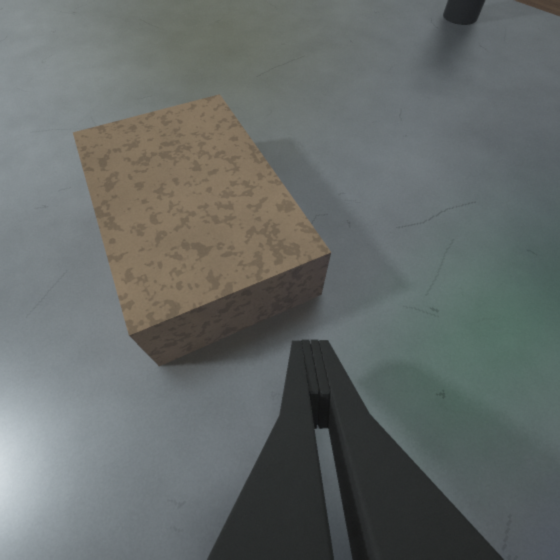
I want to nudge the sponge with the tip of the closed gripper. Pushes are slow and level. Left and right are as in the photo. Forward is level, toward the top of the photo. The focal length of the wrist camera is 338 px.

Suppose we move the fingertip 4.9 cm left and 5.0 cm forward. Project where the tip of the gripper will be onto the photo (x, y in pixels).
[175, 227]

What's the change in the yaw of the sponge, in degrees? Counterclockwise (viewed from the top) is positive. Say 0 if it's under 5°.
-15

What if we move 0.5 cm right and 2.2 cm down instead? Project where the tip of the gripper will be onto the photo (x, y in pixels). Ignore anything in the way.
[318, 374]

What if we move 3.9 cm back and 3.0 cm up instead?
[333, 517]

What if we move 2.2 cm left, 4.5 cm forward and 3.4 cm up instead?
[235, 163]
